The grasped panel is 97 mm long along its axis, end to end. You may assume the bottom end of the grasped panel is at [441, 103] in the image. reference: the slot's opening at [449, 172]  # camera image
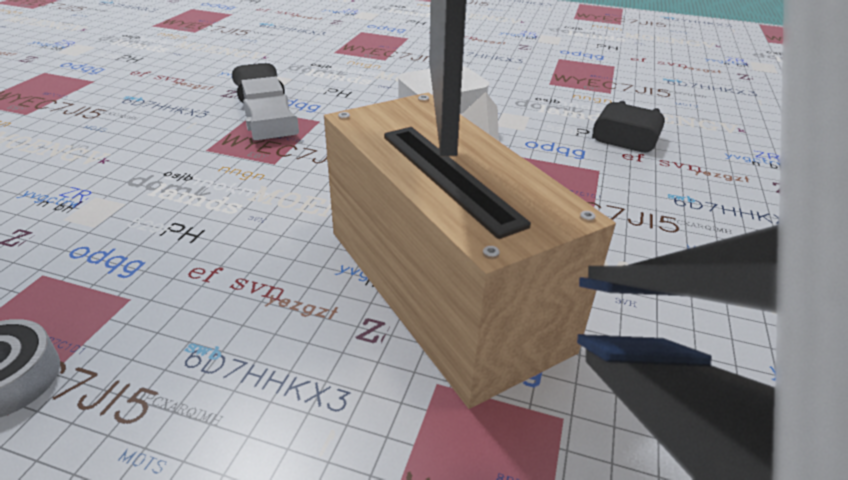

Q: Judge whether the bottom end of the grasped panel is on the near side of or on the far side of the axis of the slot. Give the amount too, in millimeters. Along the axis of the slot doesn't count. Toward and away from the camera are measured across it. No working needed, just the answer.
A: Near side, 1.6 mm
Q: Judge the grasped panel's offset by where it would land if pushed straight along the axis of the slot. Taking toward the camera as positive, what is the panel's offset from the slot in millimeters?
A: 1.6 mm
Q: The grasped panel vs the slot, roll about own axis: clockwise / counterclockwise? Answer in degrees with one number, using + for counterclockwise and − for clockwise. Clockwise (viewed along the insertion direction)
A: -29
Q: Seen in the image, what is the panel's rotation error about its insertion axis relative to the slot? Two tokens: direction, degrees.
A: clockwise 29
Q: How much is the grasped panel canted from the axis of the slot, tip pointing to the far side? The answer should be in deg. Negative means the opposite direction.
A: 1
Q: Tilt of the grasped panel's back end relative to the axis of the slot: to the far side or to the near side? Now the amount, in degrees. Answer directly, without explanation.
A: Near side, 1°
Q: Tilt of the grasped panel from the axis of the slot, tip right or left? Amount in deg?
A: Right, 1°
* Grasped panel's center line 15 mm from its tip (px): [443, 48]
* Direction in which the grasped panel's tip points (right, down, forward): [-0.02, 0.78, 0.62]
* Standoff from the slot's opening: 22.3 mm
